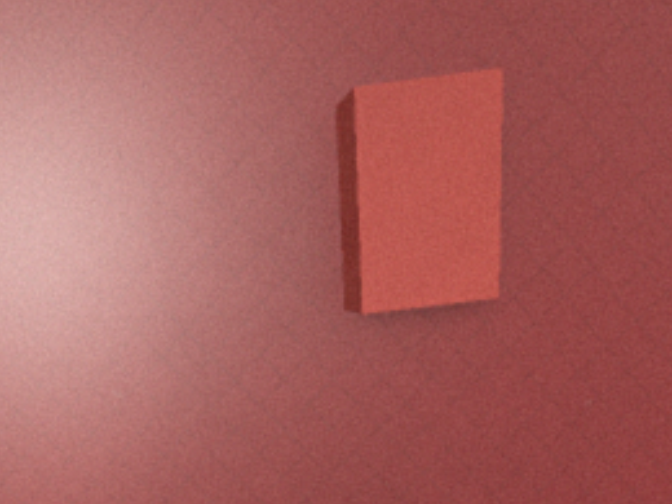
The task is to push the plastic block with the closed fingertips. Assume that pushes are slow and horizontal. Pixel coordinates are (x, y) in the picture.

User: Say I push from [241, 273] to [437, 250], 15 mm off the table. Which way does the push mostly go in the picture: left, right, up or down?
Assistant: right

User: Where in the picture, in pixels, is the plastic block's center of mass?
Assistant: [416, 200]

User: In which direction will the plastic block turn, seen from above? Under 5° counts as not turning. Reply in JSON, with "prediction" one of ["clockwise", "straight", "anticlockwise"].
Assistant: {"prediction": "anticlockwise"}
